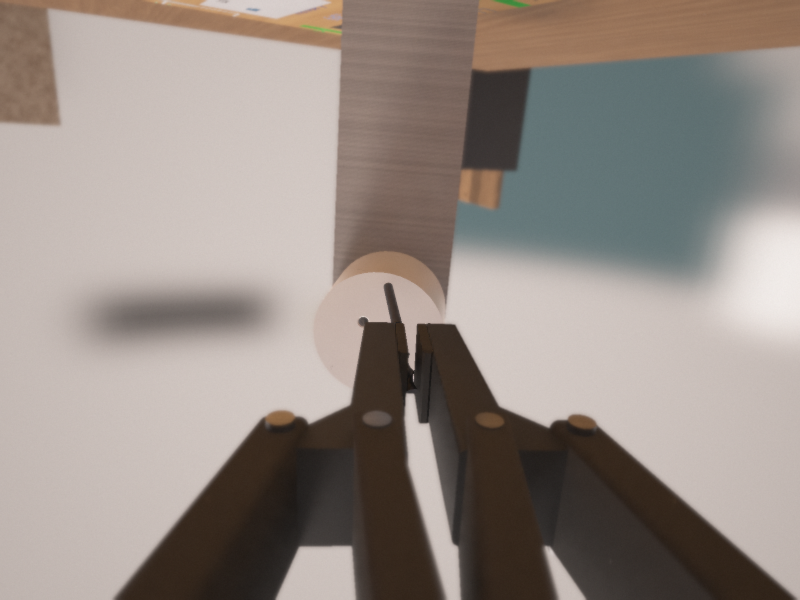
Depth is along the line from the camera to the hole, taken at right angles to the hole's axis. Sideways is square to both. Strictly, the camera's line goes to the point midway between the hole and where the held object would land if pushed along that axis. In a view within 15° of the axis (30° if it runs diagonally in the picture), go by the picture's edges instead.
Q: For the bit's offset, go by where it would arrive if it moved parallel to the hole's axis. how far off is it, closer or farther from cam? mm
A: closer, 16 mm

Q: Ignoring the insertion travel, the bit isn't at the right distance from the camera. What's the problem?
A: It's too close to the camera.

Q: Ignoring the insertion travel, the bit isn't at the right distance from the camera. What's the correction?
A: Move it farther from the camera.

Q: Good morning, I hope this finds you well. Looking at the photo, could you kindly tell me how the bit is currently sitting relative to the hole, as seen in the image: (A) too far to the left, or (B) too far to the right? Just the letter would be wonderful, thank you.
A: B

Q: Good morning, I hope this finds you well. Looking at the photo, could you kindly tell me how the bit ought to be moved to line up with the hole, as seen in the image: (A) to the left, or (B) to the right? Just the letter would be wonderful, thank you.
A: A

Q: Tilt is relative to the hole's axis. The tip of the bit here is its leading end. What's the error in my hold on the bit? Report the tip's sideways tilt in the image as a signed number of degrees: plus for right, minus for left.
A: -15°

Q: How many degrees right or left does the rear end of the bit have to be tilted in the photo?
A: 15° left.

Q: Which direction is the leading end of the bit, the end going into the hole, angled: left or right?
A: left

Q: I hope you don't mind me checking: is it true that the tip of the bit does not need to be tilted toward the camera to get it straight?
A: Yes
